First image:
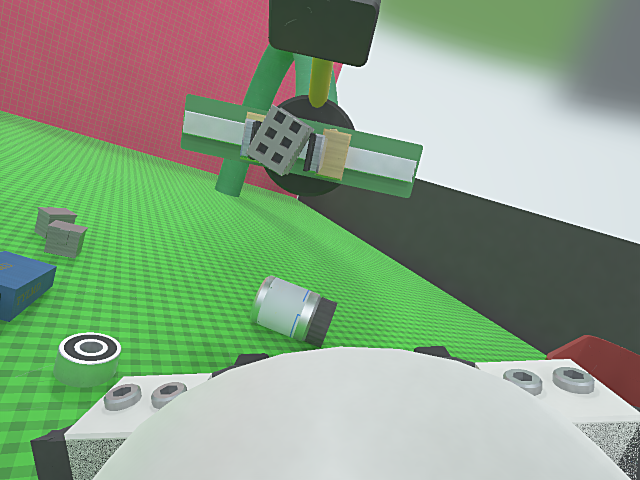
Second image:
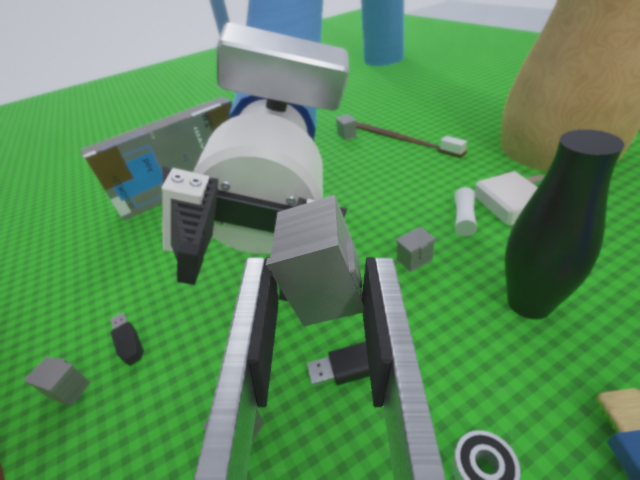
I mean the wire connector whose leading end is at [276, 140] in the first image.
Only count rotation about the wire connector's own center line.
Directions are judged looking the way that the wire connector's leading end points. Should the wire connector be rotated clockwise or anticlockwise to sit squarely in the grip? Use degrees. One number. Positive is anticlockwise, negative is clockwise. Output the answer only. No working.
-19.9
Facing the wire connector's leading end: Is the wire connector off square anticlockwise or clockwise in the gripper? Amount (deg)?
clockwise, 19.9°
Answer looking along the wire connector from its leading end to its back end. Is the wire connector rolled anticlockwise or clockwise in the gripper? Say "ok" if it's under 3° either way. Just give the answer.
clockwise
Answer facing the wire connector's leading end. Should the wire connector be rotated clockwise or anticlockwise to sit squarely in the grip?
anticlockwise
